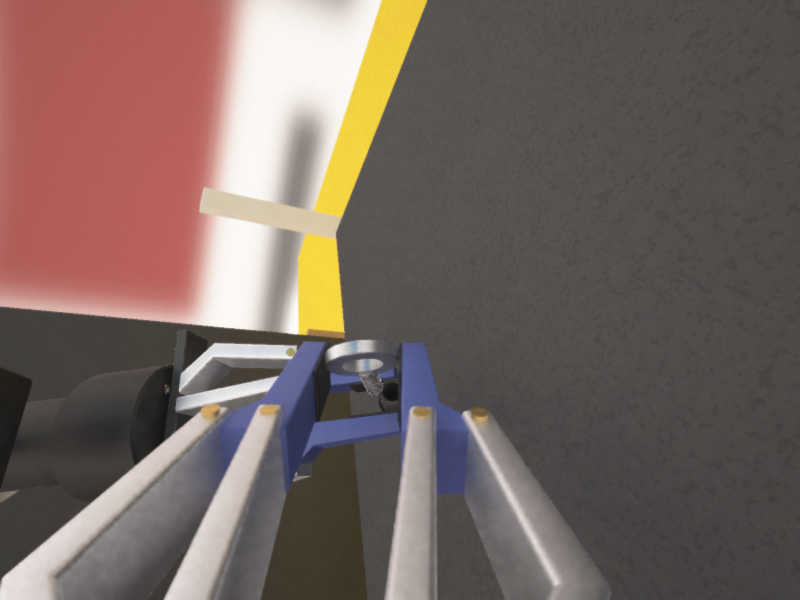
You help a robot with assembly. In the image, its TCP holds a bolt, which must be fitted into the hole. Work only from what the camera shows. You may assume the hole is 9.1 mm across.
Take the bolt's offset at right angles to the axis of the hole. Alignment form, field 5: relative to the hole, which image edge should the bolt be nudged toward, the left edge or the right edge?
Right edge

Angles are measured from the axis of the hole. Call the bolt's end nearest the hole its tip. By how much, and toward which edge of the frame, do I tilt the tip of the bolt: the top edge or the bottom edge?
2° toward the top edge

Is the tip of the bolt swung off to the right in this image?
Yes.

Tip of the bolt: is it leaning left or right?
Right.
